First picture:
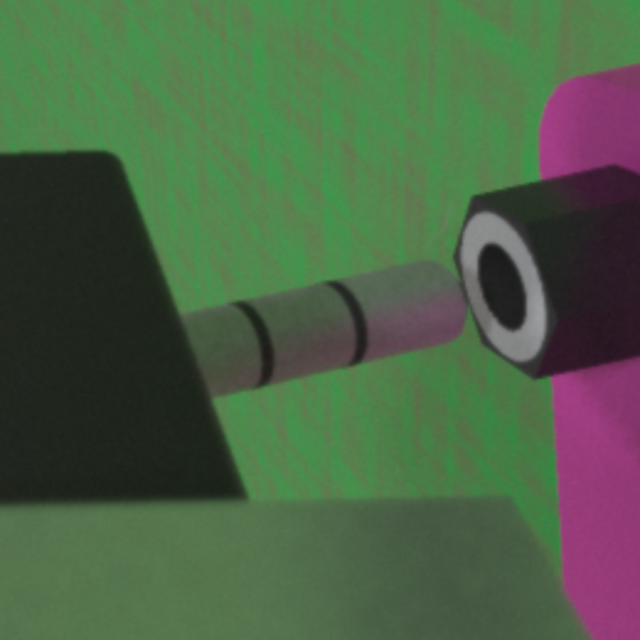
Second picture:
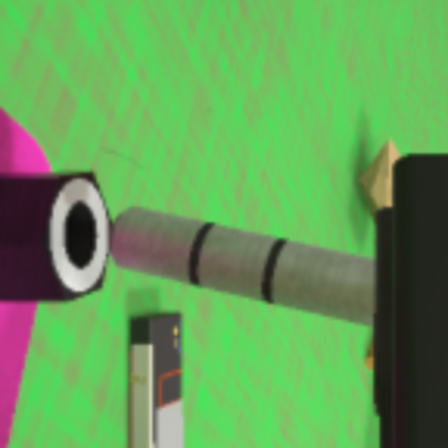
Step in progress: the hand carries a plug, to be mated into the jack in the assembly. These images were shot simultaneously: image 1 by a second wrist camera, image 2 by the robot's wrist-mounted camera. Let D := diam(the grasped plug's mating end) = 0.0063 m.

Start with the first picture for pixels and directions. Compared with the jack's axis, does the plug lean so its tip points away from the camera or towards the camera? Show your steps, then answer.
If it were straight, the plug would be seen about 66° from end-on
It's seen about 54° from end-on
Its back end leans 66 - 54 = 12° towards the camera, so its tip points away from the camera
Final answer: Away
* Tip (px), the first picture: (446, 298)
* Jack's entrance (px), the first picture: (502, 286)
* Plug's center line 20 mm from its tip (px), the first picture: (204, 354)
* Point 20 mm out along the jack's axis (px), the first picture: (238, 345)
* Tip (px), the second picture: (119, 235)
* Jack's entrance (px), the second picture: (80, 235)
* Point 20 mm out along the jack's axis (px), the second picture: (270, 234)
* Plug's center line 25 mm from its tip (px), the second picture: (358, 289)
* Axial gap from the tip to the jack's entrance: 4.2 mm
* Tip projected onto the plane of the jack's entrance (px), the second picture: (80, 235)
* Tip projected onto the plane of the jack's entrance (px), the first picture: (502, 286)
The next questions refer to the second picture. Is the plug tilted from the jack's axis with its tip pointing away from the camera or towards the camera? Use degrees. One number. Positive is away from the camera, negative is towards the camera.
0
